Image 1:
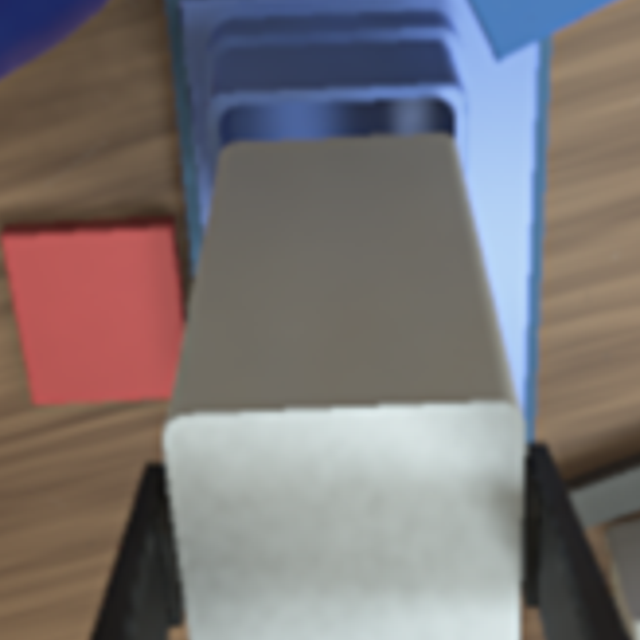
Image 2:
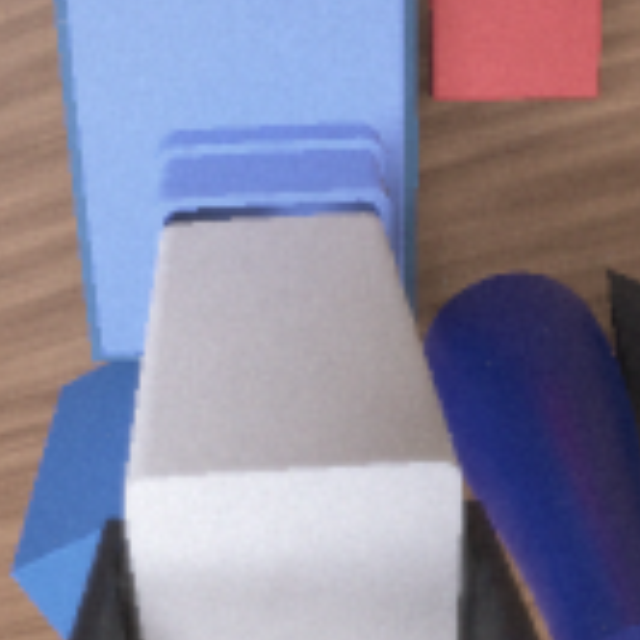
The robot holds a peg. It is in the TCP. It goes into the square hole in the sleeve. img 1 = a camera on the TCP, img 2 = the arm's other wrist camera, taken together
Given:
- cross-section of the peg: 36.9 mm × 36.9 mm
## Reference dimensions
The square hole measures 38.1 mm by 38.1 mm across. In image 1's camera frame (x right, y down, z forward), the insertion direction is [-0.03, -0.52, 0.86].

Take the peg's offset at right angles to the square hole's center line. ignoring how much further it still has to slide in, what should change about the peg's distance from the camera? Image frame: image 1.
make it closer

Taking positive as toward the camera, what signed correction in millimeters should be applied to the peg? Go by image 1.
+1.8 mm

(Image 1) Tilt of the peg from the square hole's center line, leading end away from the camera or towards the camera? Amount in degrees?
0°
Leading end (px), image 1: (343, 249)
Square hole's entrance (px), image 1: (341, 213)
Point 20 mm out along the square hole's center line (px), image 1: (344, 264)
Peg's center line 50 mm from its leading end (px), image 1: (347, 410)
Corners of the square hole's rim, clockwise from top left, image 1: (216, 105), (456, 95), (455, 311), (235, 321)
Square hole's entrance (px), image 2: (276, 305)
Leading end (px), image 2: (276, 319)
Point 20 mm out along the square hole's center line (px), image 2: (278, 353)
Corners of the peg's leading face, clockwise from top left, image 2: (158, 224), (382, 212), (385, 408), (177, 420)
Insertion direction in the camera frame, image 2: [-0.03, -0.52, 0.85]
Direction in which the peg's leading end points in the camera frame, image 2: [-0.05, -0.52, 0.85]
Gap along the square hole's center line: 10.5 mm
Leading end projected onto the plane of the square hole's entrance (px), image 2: (275, 295)
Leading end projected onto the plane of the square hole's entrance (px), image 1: (342, 223)
